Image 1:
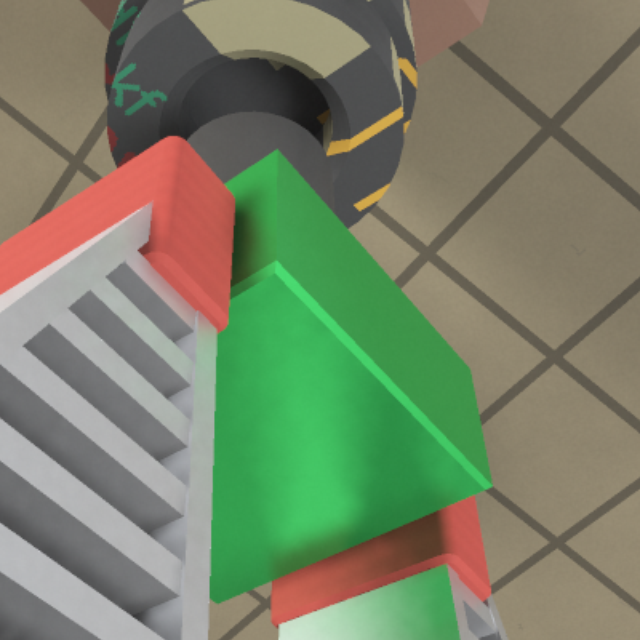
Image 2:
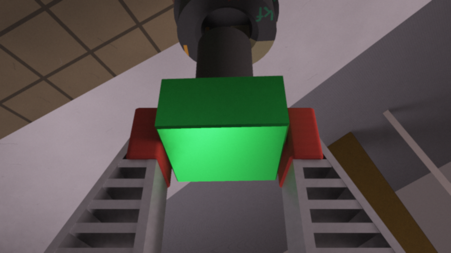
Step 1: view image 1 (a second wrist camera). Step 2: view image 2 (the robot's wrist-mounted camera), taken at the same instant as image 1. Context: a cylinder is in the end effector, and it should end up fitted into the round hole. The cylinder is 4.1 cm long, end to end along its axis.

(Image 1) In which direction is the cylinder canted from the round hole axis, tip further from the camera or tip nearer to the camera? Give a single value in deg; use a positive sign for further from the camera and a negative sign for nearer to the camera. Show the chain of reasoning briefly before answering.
If it were straight, the cylinder would be seen about 35° from end-on
It's seen about 34° from end-on
Its back end leans 35 - 34 = 1° nearer to the camera, so its tip points further from the camera
Answer: 1
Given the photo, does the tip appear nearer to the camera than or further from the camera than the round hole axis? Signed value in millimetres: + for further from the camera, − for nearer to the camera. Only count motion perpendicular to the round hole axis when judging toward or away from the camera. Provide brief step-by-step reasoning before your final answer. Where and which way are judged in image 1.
Image 1: tip at [252, 182], round hole at [254, 138]
Image 2: tip at [224, 48], round hole at [226, 34]
Let g be the gap along the axis, d the offset away from image 1's camera, and s the offset to the right in image 1
s ≈ 0.3 mm
In image 1 it looks 4.8 mm out along the axis: 0.54 g + 0.84 d = 4.8
In image 2 it looks 4.4 mm out along the axis: 0.61 g - 0.53 d + 0.59 s = 4.4
Solving: g = 7.6 mm, d = 0.8 mm
Answer: 0.8
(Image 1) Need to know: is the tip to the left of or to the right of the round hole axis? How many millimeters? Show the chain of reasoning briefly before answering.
Tip at [252, 182], round hole at [254, 138]
Gap along the axis ≈ 7.7 mm
Pushed straight in, it lands at [256, 144]
Its miss has a component of 2.8 px to the right
Scale that way ≈ 8.7 px/mm
Offset = 2.8 / 8.7 = 0.3 mm
Answer: 0.3 mm right
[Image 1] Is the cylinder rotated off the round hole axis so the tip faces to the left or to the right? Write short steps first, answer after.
Tip at [252, 182]
30 mm back along its center line: [245, 373]
If it were straight, that would be at [232, 377]
The difference has a component of 12.0 px to the right
At about 11.28 px/mm, that's 12.0 / 11.28 = 1.1 mm
Its back end leans asin(1.1 / 30) = 2° that way, so its tip points to the left
Answer: left
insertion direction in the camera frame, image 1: [0.07, -0.70, 0.71]
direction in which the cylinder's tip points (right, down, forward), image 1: [0.03, -0.69, 0.73]
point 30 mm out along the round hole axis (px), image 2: [228, 100]
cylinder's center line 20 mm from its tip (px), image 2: [224, 95]
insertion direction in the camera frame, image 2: [-0.01, -0.81, 0.59]
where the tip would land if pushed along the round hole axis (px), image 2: [224, 33]
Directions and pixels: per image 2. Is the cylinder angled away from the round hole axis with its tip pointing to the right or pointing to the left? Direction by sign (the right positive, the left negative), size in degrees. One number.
0
